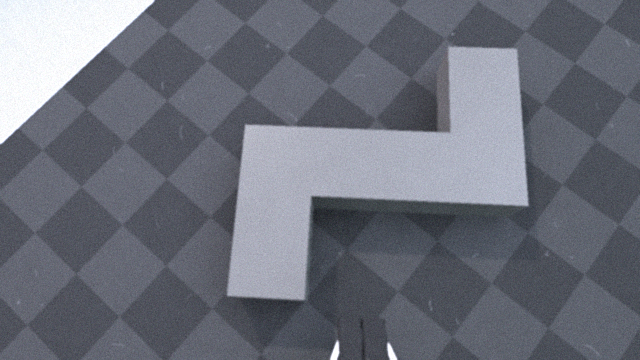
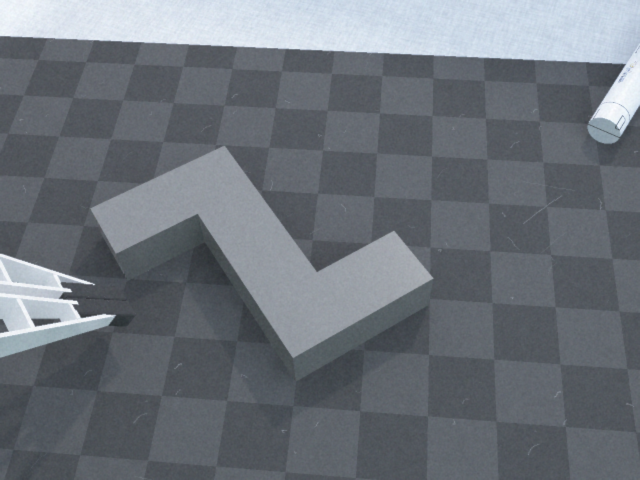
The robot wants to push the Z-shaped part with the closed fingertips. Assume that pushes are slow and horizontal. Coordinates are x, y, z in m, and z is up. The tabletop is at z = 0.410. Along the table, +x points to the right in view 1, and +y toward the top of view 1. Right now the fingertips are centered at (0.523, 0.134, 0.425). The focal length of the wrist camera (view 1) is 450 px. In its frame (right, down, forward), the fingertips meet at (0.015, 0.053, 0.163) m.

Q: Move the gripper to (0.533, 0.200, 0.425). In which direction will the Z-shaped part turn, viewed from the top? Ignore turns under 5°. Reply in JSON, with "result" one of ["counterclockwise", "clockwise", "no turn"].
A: {"result": "no turn"}

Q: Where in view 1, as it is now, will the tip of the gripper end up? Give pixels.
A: (381, 152)

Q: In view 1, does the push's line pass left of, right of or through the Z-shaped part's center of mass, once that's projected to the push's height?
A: Through it

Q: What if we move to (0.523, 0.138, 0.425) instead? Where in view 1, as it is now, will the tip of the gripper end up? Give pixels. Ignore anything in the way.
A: (360, 311)

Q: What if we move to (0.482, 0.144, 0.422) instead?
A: (250, 296)

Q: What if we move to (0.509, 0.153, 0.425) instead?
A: (321, 270)
